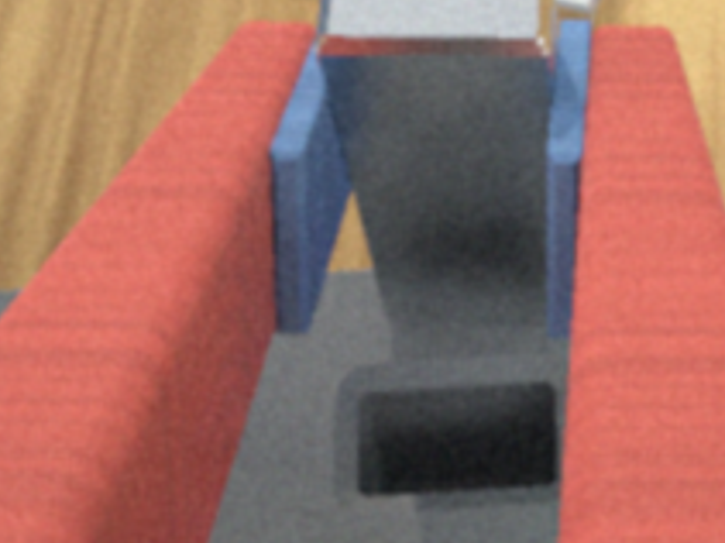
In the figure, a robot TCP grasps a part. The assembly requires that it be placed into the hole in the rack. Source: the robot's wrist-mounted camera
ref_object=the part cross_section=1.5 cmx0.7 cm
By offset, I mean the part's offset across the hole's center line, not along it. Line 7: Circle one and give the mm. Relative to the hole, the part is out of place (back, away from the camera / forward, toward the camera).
Back, away from the camera, 11.1 mm

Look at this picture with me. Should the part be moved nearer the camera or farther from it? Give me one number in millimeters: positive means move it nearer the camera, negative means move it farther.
+11.1 mm

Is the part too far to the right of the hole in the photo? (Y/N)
Y

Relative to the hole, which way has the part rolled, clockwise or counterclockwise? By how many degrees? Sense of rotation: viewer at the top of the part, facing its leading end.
4° clockwise

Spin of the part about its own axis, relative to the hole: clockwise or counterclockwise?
clockwise

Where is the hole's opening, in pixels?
[456, 431]

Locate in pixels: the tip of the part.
[479, 288]

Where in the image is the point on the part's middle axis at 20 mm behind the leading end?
[464, 190]

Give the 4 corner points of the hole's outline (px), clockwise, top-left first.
[356, 386], [555, 373], [559, 479], [353, 492]

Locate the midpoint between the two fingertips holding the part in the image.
[457, 98]

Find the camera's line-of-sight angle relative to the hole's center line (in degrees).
17

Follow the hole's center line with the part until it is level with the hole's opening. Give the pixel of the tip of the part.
[479, 288]
